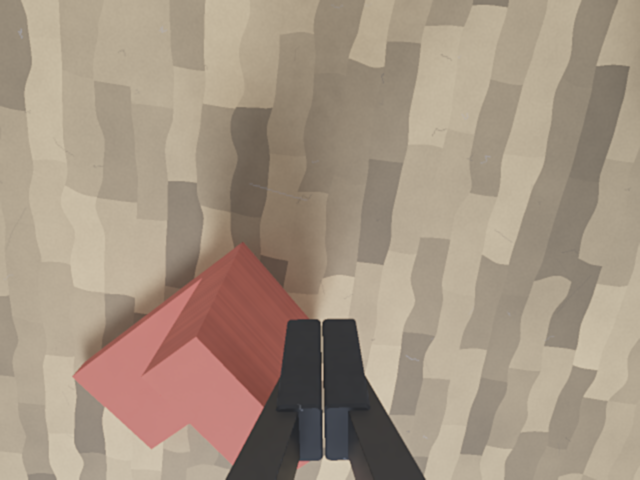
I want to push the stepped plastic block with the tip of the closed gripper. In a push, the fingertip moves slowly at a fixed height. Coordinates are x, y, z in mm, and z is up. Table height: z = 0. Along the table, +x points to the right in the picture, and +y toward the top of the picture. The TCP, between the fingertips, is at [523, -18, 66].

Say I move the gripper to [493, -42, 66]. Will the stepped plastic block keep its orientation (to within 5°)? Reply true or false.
true

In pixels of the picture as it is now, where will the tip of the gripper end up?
[211, 418]

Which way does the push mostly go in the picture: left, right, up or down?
left

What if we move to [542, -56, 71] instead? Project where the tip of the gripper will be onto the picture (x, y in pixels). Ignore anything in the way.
[390, 475]

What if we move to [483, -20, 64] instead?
[164, 343]
